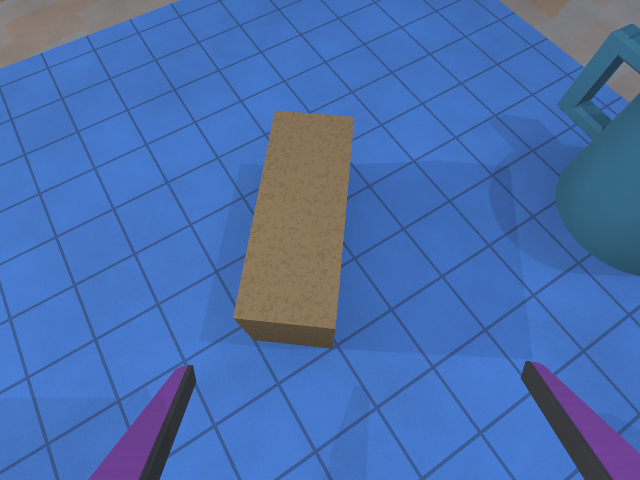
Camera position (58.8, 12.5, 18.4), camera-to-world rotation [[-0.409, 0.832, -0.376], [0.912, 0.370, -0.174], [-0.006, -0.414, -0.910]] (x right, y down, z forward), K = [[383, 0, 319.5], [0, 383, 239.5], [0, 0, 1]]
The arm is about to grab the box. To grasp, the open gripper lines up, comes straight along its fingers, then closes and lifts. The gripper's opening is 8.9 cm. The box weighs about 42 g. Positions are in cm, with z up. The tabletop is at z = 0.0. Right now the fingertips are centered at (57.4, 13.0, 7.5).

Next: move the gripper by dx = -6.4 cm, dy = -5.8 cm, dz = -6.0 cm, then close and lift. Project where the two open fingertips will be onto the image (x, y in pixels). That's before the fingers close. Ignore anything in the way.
(200, 212) and (377, 209)

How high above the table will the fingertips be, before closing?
1.5 cm

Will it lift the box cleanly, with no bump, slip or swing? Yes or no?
Yes
